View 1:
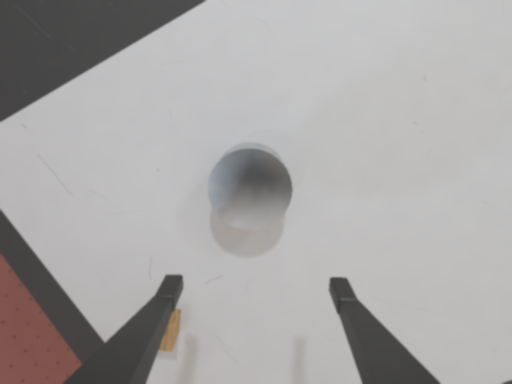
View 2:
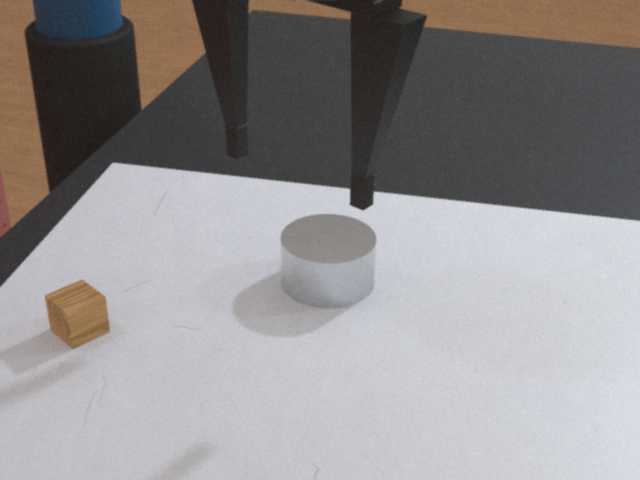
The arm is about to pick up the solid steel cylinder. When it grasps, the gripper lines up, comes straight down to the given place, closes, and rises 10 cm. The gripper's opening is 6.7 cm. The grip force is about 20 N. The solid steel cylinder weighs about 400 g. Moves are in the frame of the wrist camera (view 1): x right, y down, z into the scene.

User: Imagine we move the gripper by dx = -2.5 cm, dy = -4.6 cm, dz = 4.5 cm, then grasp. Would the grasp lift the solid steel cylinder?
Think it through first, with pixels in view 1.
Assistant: Open fingertips: (160, 185) and (270, 186)
Their height above the table: 1.8 cm
Way in: a finger hits the solid steel cylinder at (284, 185).
Answer: No.

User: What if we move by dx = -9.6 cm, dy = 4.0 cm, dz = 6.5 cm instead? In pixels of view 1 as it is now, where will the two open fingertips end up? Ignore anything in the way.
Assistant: (63, 312) and (163, 313)

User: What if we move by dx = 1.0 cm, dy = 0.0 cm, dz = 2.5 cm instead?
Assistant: (212, 268) and (335, 270)
